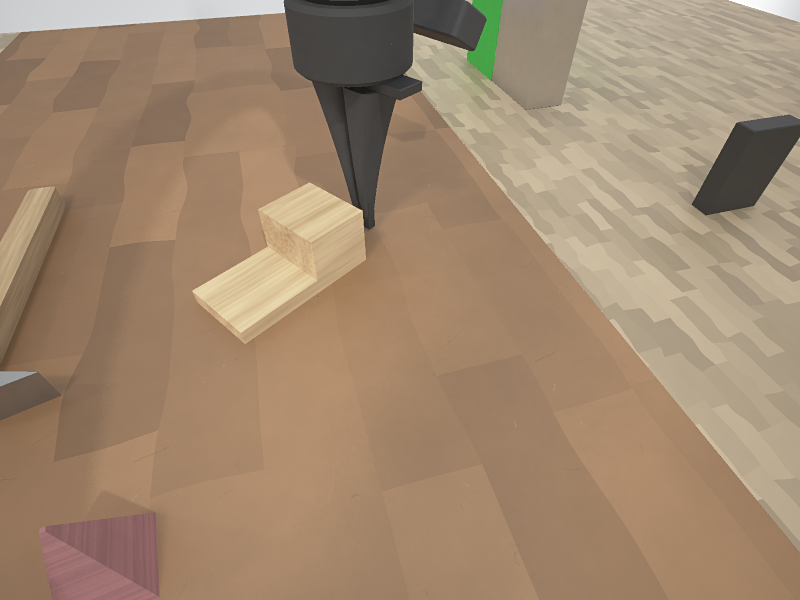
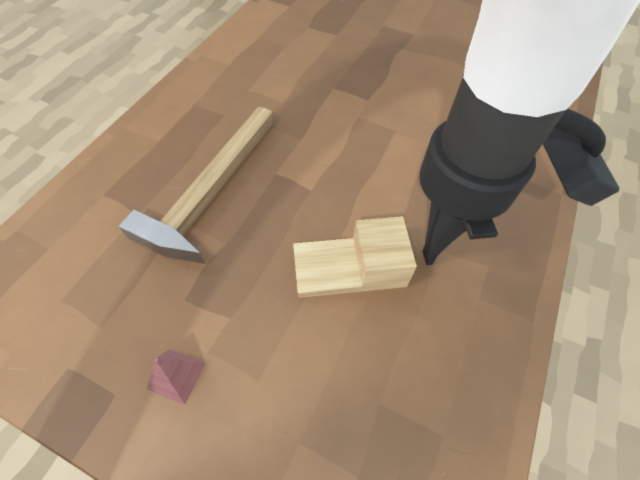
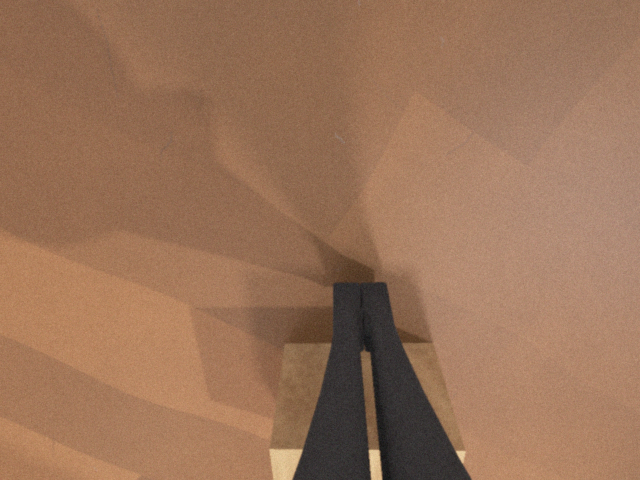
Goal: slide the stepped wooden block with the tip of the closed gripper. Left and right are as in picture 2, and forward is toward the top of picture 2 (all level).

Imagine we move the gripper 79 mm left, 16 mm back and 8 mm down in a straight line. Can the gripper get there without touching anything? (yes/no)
no
